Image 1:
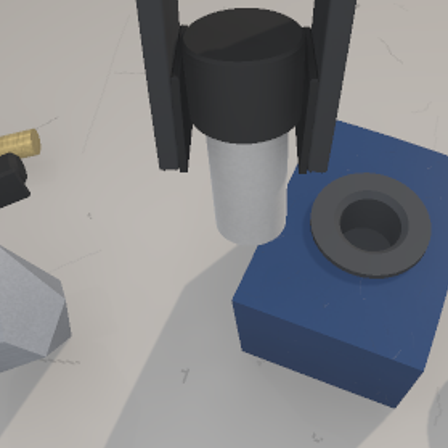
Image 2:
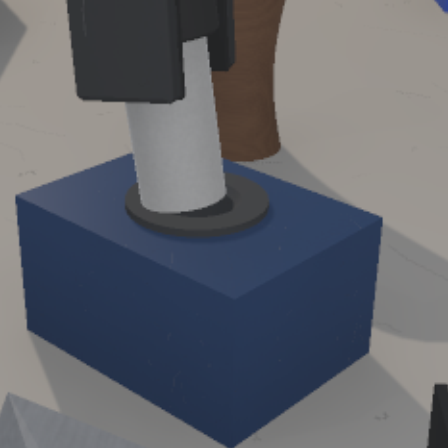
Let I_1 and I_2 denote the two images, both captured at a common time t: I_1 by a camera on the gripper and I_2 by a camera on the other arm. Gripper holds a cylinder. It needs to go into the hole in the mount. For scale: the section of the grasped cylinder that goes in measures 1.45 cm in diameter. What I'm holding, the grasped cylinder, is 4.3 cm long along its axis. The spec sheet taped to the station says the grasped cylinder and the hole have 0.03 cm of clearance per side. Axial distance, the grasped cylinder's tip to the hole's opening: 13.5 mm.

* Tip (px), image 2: (183, 196)

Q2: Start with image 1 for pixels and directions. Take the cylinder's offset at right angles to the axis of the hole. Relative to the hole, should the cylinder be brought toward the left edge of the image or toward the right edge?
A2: It should be brought toward the right edge.

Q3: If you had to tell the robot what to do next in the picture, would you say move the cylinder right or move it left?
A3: I'd say move it right.

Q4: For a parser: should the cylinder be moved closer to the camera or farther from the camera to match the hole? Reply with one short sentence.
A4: It should be moved farther from the camera.
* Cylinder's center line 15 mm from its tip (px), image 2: (171, 110)

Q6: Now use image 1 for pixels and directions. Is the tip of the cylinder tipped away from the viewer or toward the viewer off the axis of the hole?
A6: Toward

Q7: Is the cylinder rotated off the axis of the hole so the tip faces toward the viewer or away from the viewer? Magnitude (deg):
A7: Toward, 9°
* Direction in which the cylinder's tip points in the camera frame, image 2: [0.11, 0.91, 0.41]
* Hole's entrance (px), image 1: (371, 220)
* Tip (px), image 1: (250, 219)
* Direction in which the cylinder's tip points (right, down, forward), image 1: [0.03, 0.52, 0.85]
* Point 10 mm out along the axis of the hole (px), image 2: (197, 151)
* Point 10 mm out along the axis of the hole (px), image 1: (377, 195)
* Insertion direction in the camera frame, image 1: [0.06, 0.39, 0.92]
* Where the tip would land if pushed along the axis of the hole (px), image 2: (183, 266)
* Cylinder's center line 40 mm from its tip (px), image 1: (243, 47)
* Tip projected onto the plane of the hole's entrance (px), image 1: (254, 252)
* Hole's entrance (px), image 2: (197, 197)
